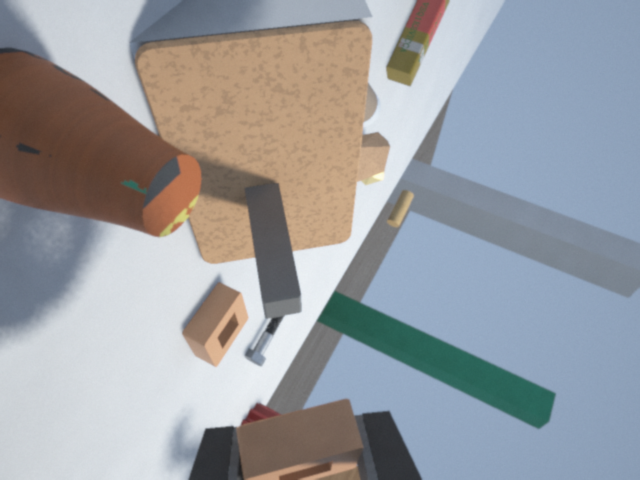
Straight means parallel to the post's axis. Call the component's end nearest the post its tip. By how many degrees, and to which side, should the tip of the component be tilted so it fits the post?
3° to the right
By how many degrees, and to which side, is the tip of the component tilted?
3° to the left
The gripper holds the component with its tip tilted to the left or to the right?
The tip is tilted to the left.
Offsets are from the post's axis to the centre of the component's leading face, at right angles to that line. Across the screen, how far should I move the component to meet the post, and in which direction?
1.8 mm to the right
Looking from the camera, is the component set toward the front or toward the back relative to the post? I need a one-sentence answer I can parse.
It is set toward the back.
